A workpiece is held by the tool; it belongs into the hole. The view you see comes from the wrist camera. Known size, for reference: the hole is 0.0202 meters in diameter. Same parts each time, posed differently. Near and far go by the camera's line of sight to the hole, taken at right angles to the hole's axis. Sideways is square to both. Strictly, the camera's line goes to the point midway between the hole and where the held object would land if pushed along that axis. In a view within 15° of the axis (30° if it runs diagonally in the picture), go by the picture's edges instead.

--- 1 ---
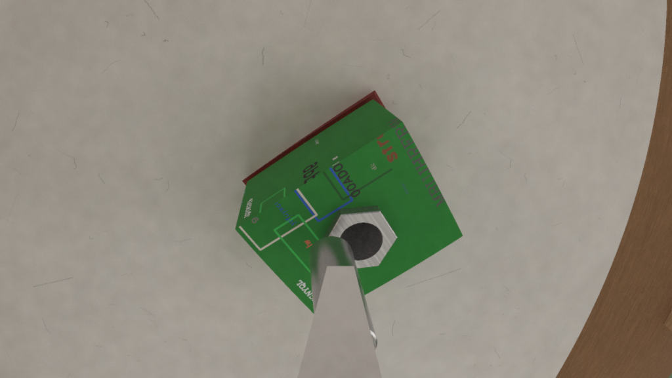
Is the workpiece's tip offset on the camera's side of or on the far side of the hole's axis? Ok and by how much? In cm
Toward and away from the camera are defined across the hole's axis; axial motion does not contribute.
Camera's side, 0.76 cm
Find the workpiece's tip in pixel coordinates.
x=330, y=255
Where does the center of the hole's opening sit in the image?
x=361, y=242
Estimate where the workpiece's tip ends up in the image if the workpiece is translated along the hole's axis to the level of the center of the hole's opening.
x=326, y=236
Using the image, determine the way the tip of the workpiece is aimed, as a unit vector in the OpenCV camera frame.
[-0.11, -0.38, 0.92]

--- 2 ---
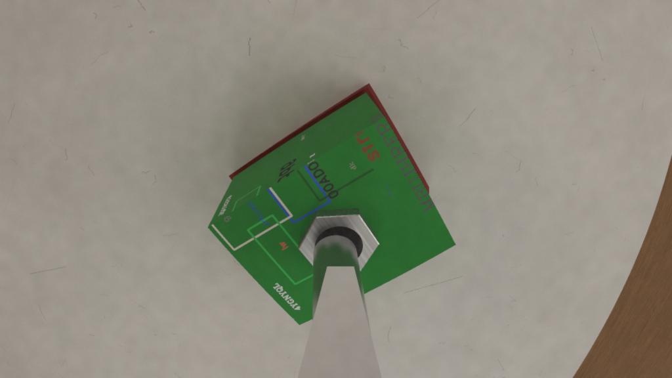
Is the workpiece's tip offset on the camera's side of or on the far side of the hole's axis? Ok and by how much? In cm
0.00 cm
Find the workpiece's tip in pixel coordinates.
x=335, y=254
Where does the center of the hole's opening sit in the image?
x=338, y=247
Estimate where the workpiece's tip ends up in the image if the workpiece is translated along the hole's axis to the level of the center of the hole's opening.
x=334, y=247
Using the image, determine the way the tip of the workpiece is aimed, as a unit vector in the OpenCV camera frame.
[-0.05, -0.39, 0.92]

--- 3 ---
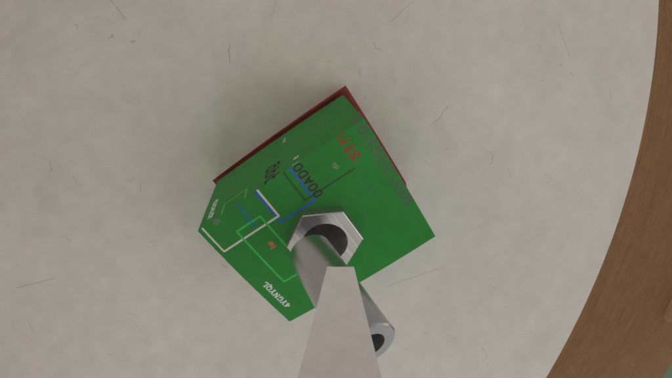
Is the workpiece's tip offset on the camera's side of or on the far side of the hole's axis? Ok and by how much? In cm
Camera's side, 0.53 cm
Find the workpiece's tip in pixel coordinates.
x=311, y=253
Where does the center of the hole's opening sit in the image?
x=325, y=243
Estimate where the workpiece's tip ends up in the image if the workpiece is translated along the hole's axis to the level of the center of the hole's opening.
x=308, y=236
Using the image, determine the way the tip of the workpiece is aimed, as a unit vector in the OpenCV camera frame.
[-0.39, -0.40, 0.83]

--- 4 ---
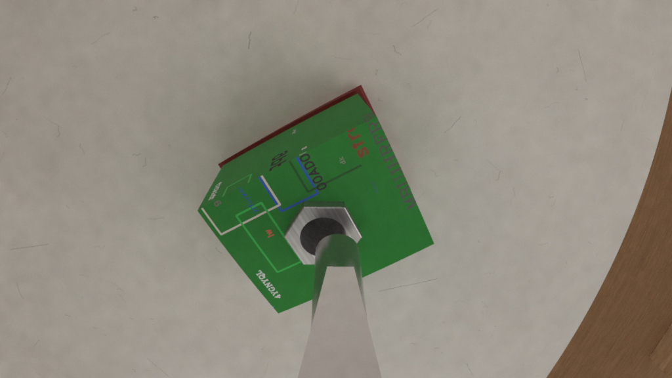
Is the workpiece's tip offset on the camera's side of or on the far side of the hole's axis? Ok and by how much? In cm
0.00 cm
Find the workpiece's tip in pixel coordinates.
x=337, y=252
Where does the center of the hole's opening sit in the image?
x=323, y=237
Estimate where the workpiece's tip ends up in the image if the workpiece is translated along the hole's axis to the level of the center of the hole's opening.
x=335, y=236
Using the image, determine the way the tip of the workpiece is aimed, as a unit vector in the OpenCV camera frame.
[-0.01, -0.41, 0.91]

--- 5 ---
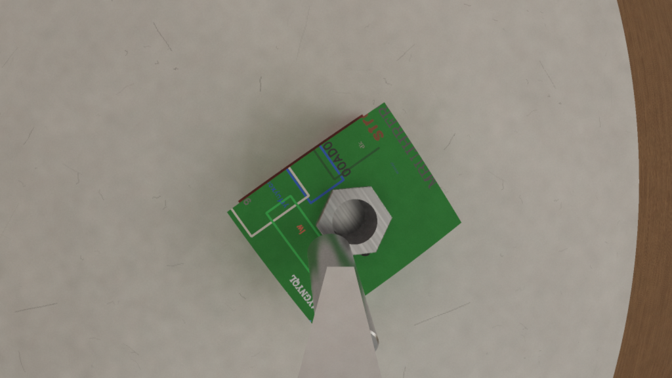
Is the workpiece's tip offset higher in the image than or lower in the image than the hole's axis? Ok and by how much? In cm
Lower, 1.05 cm
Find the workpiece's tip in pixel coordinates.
x=329, y=252
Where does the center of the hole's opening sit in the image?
x=355, y=222
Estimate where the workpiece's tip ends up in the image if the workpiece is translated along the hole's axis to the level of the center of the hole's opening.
x=326, y=246
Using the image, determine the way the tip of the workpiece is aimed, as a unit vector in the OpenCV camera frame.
[-0.13, -0.41, 0.90]

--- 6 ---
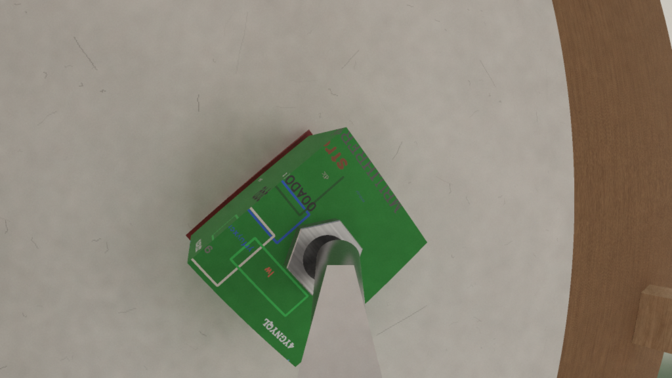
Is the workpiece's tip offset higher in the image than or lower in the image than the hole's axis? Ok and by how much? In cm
Higher, 0.06 cm
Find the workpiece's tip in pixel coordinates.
x=338, y=258
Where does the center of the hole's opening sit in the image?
x=326, y=258
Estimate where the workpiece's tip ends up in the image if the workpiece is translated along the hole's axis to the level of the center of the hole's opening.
x=334, y=256
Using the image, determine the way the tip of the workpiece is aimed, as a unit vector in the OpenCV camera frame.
[0.00, -0.33, 0.94]

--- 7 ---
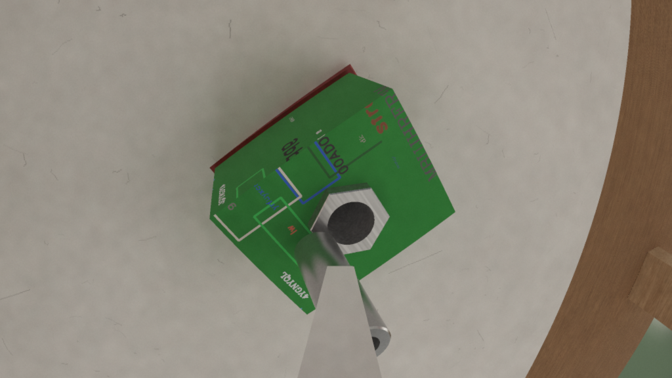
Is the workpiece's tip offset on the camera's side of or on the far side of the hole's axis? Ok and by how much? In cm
Far side, 0.09 cm
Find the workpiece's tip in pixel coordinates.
x=315, y=250
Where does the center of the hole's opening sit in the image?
x=351, y=223
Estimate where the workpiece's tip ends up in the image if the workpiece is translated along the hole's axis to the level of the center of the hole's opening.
x=313, y=244
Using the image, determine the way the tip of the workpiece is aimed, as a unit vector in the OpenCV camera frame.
[-0.32, -0.44, 0.84]

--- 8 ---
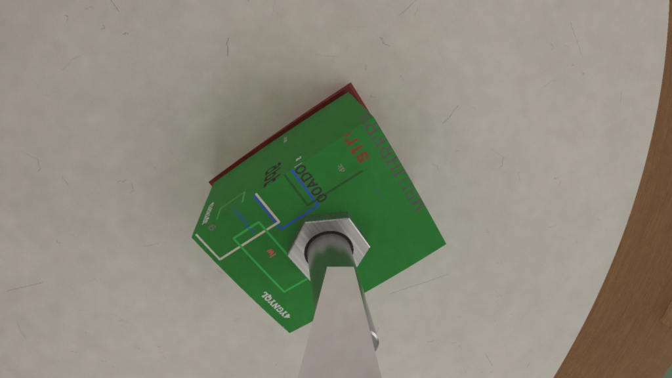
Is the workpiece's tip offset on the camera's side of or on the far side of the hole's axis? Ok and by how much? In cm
0.00 cm
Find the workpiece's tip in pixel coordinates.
x=329, y=252
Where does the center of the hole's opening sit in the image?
x=329, y=252
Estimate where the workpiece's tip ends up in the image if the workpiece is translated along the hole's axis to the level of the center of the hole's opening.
x=329, y=252
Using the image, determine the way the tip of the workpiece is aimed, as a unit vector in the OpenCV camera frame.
[-0.13, -0.41, 0.90]
